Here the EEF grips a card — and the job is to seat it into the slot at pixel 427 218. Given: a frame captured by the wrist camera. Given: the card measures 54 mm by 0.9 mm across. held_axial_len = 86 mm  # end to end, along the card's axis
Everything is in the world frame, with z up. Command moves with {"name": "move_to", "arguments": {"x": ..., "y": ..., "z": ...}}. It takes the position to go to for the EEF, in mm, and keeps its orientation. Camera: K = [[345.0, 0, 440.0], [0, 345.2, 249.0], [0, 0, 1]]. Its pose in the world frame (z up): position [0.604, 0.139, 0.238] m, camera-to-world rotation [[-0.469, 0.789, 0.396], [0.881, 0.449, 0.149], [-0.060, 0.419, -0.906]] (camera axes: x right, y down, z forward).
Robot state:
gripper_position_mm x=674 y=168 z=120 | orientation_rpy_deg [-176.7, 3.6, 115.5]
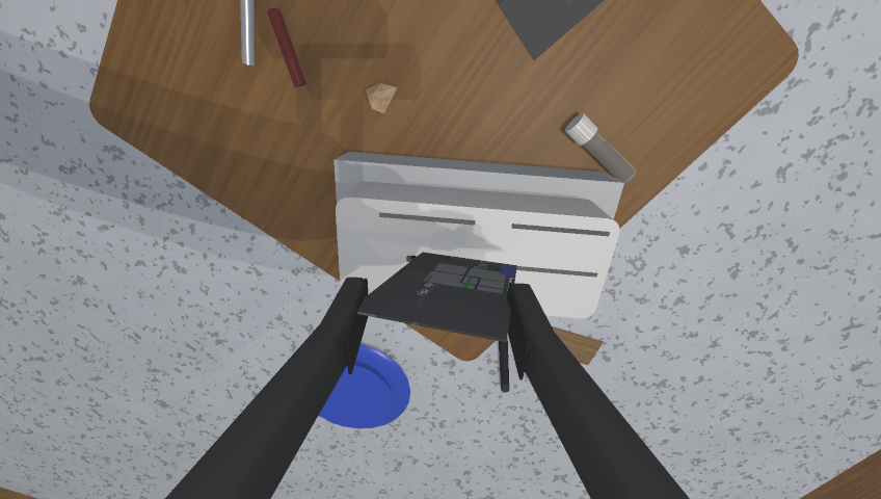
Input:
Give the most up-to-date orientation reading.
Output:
[-176.7, 3.6, 115.5]
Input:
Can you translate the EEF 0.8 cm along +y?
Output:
{"name": "move_to", "arguments": {"x": 674, "y": 176, "z": 120}}
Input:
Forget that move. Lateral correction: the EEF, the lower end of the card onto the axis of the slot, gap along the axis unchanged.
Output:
{"name": "move_to", "arguments": {"x": 669, "y": 138, "z": 120}}
